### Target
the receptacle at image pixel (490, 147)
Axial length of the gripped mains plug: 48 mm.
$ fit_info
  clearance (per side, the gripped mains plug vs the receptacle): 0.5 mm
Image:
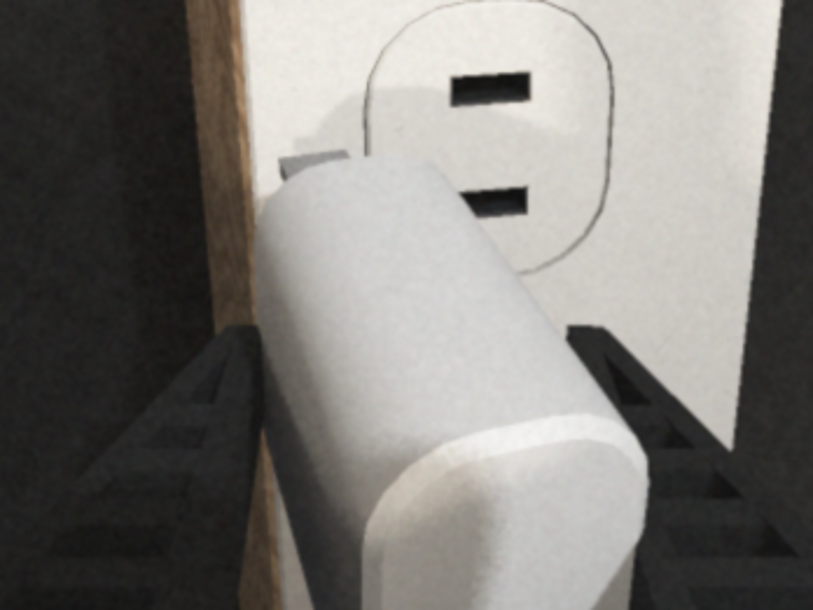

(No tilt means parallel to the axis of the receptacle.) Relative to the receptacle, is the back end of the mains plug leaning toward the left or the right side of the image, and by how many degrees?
Toward the right side, 9 degrees
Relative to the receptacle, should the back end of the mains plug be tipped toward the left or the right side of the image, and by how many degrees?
Toward the left side, 9 degrees
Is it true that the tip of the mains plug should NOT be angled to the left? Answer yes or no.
yes
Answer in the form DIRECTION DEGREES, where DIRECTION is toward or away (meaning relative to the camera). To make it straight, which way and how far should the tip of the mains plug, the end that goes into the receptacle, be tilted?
away 3
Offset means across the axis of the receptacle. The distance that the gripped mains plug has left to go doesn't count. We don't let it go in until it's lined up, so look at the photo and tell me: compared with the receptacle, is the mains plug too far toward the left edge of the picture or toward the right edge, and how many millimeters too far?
Toward the left edge, 18 mm
